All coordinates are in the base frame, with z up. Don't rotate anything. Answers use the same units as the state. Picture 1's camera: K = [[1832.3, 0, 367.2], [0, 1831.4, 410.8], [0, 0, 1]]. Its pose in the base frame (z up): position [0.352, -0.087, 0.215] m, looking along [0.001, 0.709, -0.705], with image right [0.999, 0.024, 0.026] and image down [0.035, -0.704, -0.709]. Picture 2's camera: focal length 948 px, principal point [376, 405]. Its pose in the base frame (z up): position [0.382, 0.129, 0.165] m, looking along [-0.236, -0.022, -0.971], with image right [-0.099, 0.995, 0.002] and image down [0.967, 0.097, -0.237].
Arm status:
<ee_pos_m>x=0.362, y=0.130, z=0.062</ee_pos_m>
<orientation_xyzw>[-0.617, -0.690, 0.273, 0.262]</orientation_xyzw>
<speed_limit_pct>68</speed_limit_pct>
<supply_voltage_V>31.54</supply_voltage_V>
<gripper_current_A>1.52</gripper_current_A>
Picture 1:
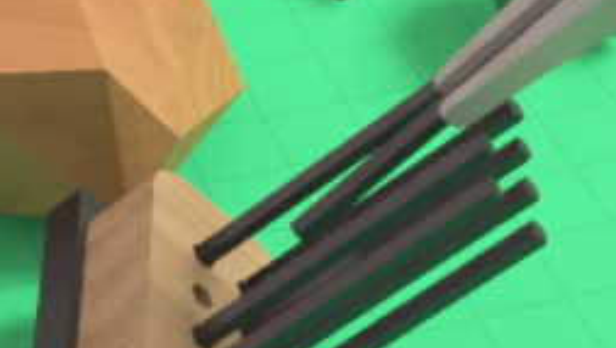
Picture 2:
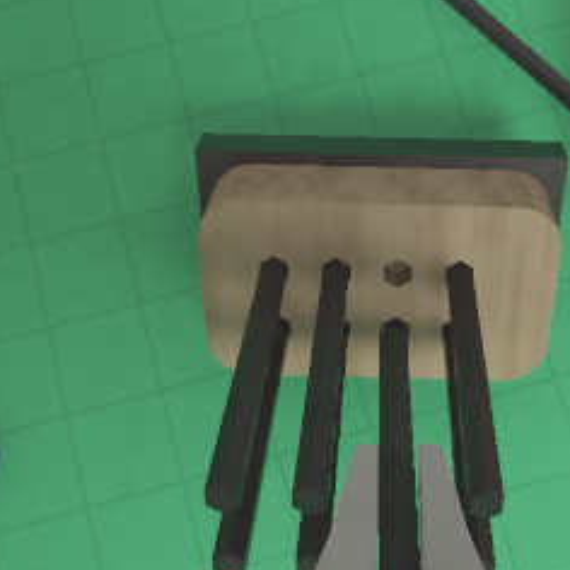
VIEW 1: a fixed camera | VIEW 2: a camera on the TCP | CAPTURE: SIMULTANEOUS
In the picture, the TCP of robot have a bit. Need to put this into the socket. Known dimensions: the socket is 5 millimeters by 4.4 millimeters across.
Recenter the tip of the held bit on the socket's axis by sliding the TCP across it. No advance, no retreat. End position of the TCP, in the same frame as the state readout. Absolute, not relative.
x=0.362, y=0.131, z=0.062
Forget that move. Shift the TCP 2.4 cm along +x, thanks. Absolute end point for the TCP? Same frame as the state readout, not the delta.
x=0.386, y=0.130, z=0.062
